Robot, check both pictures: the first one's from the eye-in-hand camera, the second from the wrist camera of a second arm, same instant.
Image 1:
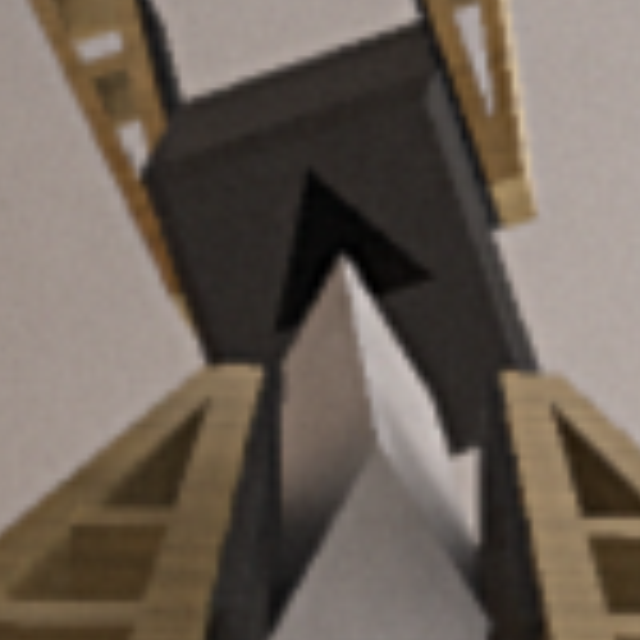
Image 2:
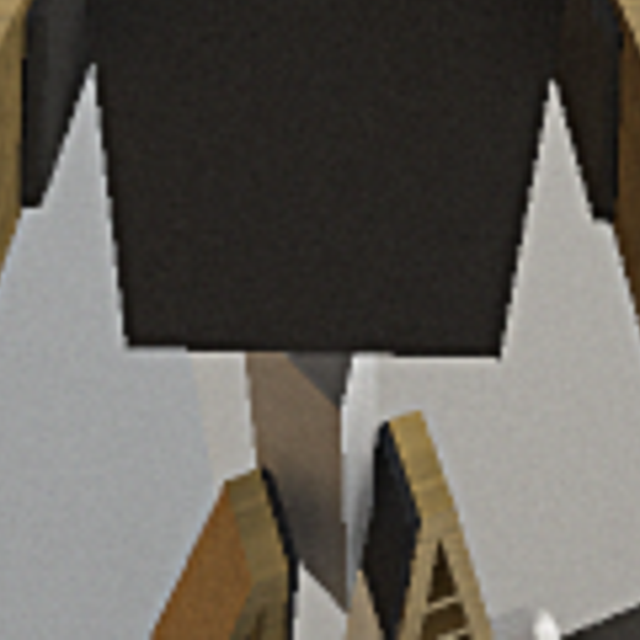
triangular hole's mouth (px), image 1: (338, 259)
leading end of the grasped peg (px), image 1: (344, 354)
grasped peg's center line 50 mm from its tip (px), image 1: (379, 577)
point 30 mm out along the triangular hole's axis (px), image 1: (336, 341)
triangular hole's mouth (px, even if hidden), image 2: (322, 195)
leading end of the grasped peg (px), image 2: (317, 327)
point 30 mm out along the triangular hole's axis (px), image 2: (316, 360)
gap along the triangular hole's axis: 27 mm
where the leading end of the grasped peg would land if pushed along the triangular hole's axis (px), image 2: (323, 175)
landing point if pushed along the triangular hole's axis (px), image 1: (345, 277)

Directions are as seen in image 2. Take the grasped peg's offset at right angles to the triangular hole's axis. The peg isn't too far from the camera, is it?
Yes, it is.

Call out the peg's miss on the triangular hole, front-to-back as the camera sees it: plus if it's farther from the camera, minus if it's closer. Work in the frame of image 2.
+2 mm

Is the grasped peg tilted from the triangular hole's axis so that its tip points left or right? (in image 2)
left

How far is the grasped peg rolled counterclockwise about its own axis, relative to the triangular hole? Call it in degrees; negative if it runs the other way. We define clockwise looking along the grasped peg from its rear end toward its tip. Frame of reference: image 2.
-18

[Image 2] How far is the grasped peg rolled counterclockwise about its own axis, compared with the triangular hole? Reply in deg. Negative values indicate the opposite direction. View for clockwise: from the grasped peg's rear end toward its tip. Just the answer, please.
-18

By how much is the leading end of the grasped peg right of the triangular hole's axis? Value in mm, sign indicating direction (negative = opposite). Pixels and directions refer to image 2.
0

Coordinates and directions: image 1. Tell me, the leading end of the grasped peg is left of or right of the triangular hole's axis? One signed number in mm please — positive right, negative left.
1
